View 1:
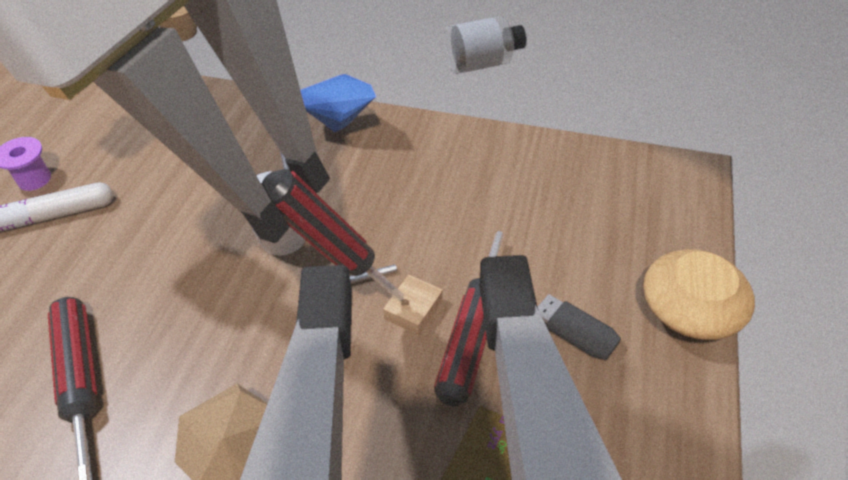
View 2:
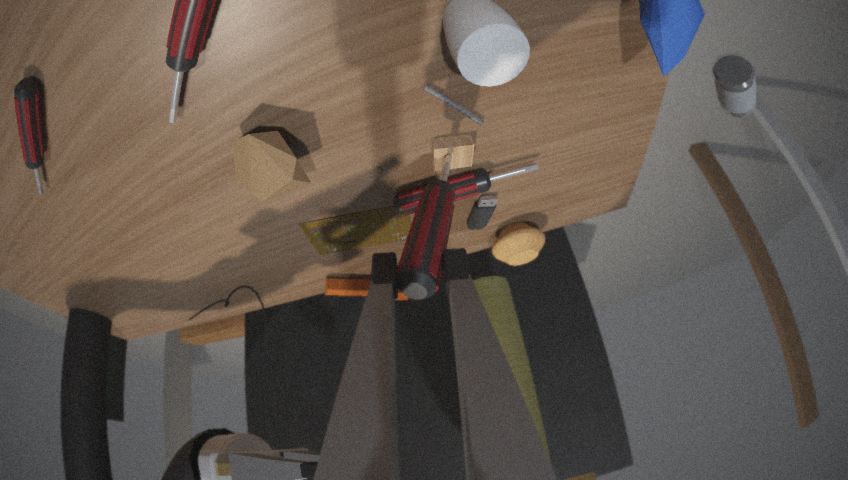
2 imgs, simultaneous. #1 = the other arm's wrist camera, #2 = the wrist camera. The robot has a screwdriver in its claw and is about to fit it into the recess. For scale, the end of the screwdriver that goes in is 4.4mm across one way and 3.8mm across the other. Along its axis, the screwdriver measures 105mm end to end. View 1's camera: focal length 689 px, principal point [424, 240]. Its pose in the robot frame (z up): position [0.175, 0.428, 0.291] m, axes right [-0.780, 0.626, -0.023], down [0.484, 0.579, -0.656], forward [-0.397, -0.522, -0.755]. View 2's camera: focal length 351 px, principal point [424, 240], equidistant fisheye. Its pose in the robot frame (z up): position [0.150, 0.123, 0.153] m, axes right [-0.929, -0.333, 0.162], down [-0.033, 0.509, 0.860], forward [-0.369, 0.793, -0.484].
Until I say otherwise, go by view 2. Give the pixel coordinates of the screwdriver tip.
[449, 157]

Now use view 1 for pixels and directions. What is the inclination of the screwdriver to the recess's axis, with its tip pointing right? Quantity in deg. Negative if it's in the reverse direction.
26

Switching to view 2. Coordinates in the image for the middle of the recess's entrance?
[447, 156]

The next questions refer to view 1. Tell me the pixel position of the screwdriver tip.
[400, 297]

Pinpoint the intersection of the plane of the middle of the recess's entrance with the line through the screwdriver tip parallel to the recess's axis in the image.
[401, 300]

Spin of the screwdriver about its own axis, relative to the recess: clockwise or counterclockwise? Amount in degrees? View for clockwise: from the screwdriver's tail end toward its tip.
Unclear from this view: probably between 26° clockwise and 7° counterclockwise. I'd look again from closer, or from another side.

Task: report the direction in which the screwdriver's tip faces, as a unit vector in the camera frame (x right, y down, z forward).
[0.46, 0.49, 0.74]

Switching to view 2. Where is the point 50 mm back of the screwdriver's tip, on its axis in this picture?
[436, 205]

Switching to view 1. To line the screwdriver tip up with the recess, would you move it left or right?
Right

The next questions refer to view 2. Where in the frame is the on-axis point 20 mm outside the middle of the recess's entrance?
[454, 181]

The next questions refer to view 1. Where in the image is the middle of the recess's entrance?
[405, 302]

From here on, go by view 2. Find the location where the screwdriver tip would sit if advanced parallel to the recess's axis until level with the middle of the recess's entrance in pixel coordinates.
[448, 153]

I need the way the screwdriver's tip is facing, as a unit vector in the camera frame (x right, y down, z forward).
[0.18, -0.66, 0.73]

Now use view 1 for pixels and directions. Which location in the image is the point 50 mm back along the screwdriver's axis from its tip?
[346, 249]

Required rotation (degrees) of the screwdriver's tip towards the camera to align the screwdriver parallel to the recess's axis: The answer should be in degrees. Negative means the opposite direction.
5

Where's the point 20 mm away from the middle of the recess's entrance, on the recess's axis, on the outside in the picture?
[403, 278]

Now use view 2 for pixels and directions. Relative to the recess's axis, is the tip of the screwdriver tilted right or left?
Right

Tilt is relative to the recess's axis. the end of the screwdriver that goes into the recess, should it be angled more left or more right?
left

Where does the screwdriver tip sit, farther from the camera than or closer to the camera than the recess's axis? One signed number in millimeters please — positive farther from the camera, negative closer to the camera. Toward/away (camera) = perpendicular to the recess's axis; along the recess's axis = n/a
-2

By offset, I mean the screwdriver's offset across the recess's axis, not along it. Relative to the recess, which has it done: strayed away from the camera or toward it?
toward
